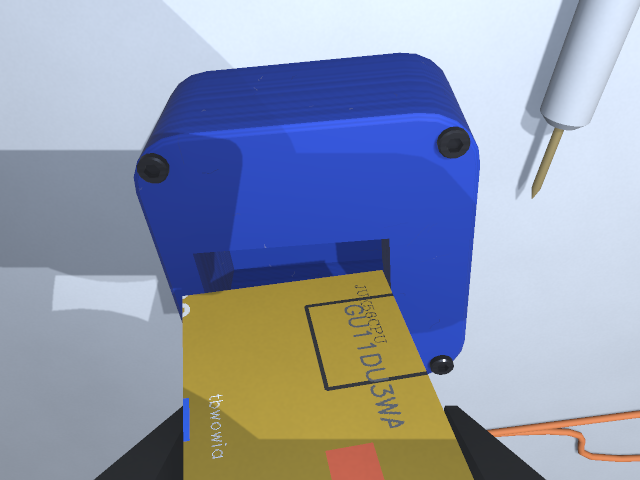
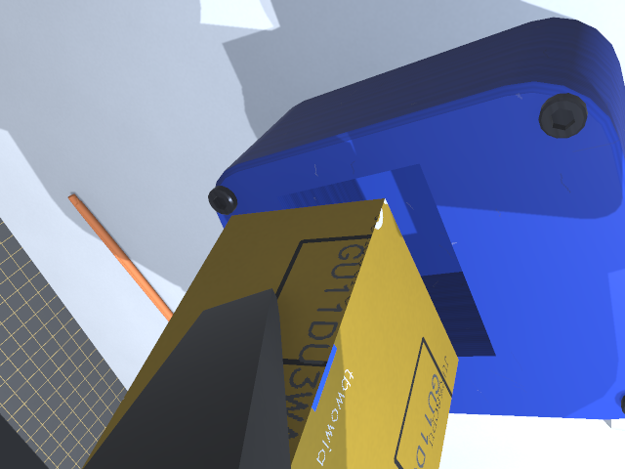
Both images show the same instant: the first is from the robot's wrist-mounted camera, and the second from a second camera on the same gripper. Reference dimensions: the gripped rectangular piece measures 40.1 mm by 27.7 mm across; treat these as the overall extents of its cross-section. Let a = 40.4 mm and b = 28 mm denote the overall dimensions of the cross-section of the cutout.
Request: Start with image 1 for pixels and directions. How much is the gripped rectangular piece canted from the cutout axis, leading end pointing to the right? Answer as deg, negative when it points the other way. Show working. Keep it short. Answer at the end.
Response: Leading end at (286, 326)
30 mm back along its center line: (312, 450)
If it were straight, that would be at (278, 454)
The difference has a component of 33.4 px to the right
At about 5.75 px/mm, that's 33.4 / 5.75 = 5.8 mm
Its back end leans asin(5.8 / 30) = 11° that way, so its leading end points to the left
Answer: -11
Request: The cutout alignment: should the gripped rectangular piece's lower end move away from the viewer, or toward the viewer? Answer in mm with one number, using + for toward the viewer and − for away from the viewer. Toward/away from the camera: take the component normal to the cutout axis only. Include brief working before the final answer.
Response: Image 1: leading end at (286, 326), cutout at (298, 295)
Image 2: leading end at (352, 285), cutout at (386, 276)
Let g be the gap along the axis, d the offset away from image 1's camera, and s the offset to the right in image 1
s ≈ -2.1 mm
In image 1 it looks 6.8 mm out along the axis: 0.69 g + 0.72 d + 0.01 s = 6.8
In image 2 it looks -4.7 mm across the axis (right is positive): -0.85 d + 0.53 s = -4.7
Solving: g = 5.5 mm, d = 4.2 mm
Answer: 4.2
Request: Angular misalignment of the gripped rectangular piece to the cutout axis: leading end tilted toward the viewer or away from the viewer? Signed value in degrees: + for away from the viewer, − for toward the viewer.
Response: 1
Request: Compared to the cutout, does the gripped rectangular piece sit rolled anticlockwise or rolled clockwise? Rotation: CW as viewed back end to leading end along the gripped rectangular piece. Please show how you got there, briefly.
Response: Across its leading end, its midline runs from (198, 339) to (371, 314)
Matched to the cutout, that would run from (199, 345) to (371, 308)
So it's rolled about 6° clockwise
Answer: Clockwise
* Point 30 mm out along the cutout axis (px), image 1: (293, 413)
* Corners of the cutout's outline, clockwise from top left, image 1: (192, 253), (389, 238), (392, 333), (220, 344)
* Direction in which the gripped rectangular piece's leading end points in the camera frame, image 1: [-0.19, -0.60, 0.78]
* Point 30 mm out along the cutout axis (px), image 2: (322, 407)
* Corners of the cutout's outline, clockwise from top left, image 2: (276, 197), (419, 163), (496, 355), (363, 358)
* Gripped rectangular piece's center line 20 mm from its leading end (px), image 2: (316, 386)
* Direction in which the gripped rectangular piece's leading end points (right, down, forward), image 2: [0.32, -0.71, 0.62]
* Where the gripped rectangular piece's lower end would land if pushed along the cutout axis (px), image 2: (362, 266)
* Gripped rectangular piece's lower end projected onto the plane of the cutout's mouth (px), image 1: (287, 308)
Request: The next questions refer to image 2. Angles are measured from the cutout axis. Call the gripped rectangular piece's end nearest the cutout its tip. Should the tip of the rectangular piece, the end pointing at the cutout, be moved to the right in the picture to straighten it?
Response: Yes
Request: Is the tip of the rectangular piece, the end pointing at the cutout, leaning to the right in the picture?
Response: No
